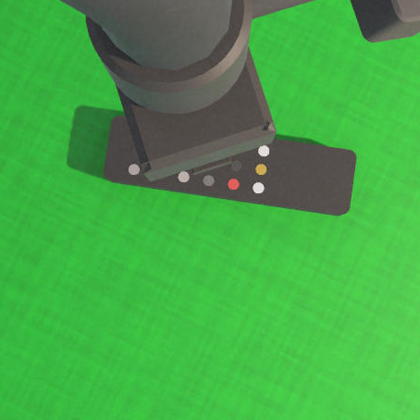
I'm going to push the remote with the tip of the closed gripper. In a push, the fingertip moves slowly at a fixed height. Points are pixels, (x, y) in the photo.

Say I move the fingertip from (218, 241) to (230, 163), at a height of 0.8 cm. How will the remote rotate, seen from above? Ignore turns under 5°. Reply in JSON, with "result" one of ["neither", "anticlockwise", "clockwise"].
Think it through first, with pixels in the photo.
In the photo, it goes mostly up.
The center of mass is at (229, 166).
The push's line passes through the center of mass.
Pushing up, through the center of mass, slides it with almost no turn.
Answer: {"result": "neither"}
